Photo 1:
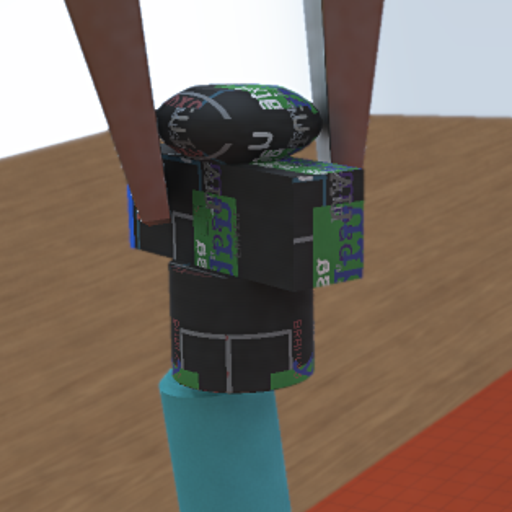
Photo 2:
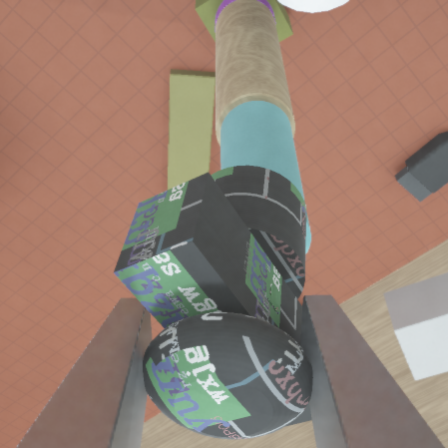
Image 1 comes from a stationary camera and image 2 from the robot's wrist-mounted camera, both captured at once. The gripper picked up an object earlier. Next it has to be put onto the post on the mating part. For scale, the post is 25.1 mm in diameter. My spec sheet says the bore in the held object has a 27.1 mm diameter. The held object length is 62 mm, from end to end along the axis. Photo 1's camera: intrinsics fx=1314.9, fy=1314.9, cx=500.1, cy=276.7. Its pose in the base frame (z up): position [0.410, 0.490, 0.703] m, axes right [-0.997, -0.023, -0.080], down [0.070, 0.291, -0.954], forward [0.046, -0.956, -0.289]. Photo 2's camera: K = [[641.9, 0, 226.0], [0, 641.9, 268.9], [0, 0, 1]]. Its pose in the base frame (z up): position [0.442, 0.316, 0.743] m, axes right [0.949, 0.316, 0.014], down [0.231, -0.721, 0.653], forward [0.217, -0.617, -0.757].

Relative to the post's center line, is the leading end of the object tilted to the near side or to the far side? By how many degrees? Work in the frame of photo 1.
2° to the near side
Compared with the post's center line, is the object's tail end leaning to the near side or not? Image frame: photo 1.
No
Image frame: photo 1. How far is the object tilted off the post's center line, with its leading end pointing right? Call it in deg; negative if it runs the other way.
-7
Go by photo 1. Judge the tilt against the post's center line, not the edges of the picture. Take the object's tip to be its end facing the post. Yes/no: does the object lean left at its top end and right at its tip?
no
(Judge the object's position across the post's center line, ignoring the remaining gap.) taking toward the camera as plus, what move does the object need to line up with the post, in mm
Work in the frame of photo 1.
-12.4 mm
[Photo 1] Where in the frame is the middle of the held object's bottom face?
(244, 372)
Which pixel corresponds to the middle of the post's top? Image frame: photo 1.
(214, 368)
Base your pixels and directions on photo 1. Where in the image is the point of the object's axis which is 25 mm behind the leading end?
(241, 259)
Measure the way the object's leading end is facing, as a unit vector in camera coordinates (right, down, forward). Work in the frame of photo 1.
[-0.02, 0.97, 0.22]
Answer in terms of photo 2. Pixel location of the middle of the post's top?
(266, 245)
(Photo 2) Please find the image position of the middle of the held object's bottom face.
(248, 213)
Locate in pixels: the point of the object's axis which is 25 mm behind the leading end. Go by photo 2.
(239, 278)
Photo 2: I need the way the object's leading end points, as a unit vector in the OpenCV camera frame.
[0.10, -0.68, 0.73]
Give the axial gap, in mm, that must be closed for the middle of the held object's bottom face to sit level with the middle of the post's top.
2.4 mm
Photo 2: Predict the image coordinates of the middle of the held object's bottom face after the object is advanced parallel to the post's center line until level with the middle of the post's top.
(247, 208)
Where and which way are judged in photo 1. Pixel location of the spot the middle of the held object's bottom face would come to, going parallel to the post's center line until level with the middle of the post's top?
(245, 382)
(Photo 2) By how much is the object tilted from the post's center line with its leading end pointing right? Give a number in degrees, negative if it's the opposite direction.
+7
